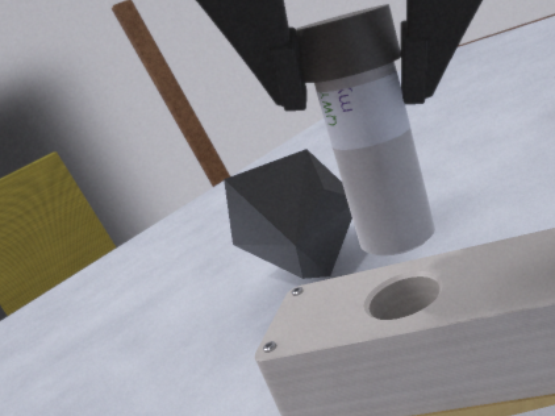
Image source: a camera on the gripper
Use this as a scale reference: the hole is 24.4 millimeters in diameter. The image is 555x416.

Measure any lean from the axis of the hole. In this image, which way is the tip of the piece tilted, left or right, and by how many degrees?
Left, 5 degrees
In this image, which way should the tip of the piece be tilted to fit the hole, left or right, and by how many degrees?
Right, 5 degrees
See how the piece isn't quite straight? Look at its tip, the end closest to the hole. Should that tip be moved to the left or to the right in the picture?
Right
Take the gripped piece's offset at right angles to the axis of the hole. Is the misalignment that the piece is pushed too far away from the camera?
No
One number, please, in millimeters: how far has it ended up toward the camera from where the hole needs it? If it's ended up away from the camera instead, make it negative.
+20.6 mm
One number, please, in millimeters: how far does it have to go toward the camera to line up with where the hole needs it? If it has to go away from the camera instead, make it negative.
-20.6 mm
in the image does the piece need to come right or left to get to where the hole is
left
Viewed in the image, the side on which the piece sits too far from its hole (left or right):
Right
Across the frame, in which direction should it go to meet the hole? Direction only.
left
